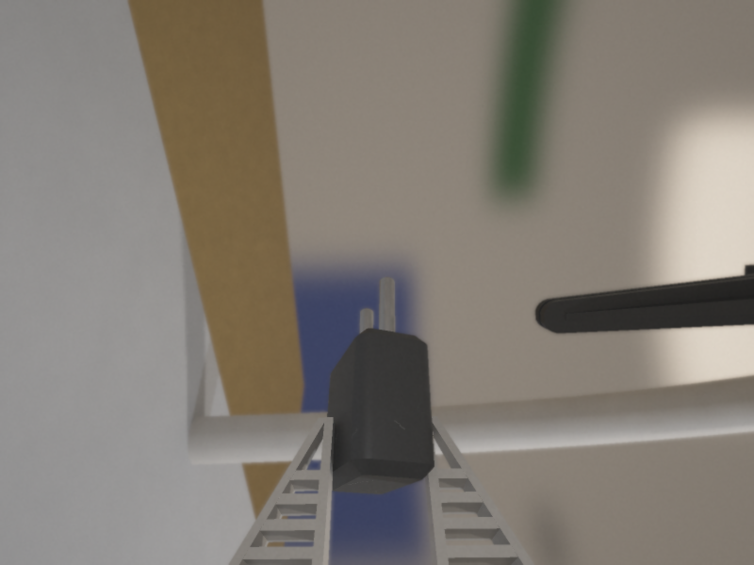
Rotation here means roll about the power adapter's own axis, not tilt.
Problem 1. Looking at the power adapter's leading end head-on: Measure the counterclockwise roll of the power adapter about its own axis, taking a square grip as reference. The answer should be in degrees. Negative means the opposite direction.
19
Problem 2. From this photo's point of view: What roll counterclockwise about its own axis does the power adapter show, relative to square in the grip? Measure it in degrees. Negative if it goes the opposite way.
-19
